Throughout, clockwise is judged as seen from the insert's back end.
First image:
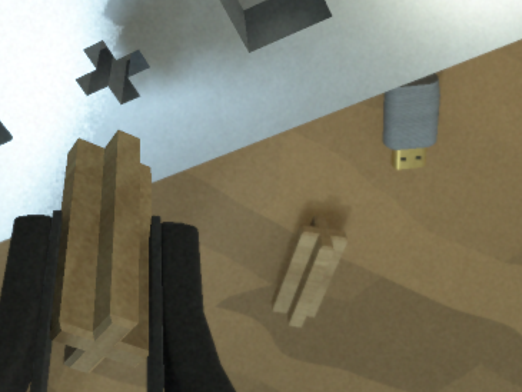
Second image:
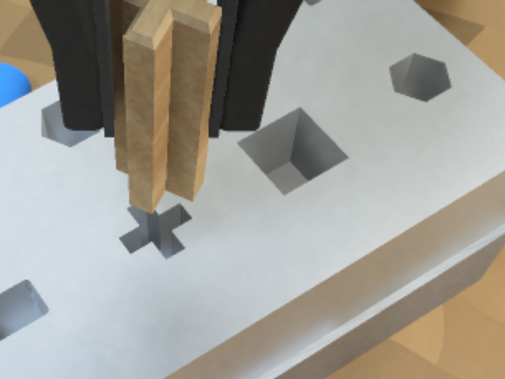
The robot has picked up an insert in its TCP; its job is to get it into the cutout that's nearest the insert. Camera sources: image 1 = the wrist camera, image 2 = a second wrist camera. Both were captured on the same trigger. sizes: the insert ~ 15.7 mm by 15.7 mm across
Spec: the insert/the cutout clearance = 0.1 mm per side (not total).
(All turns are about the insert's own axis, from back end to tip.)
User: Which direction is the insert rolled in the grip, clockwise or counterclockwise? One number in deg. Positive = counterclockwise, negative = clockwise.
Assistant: -25.5
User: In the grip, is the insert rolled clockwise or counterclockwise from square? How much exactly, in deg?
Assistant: Clockwise, 25.5°
